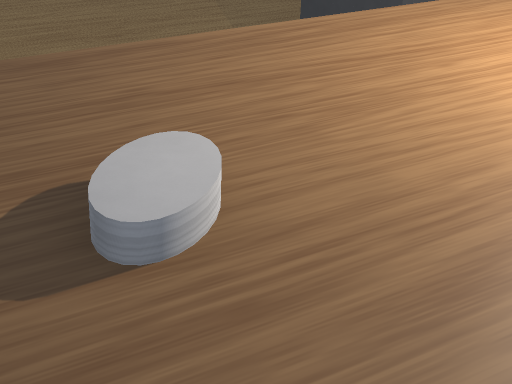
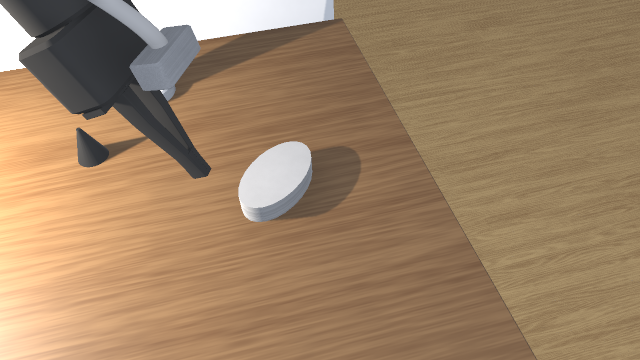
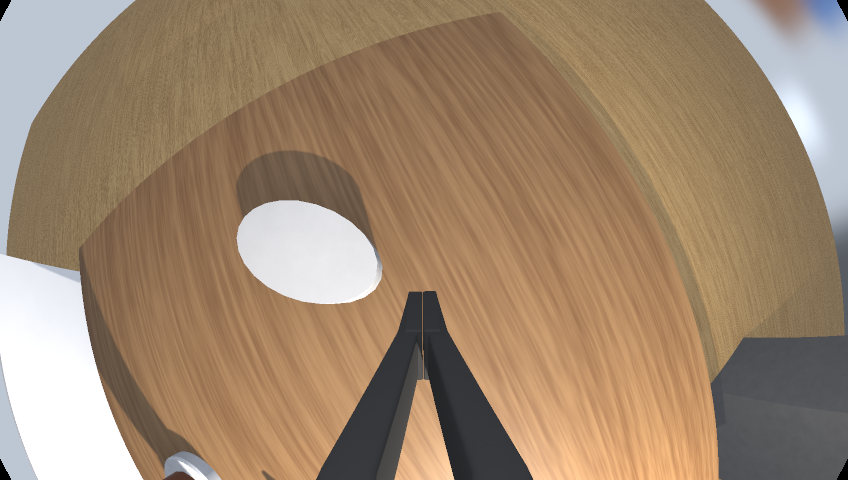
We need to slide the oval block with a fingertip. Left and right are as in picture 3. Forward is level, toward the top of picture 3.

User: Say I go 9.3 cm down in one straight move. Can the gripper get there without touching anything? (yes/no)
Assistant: yes
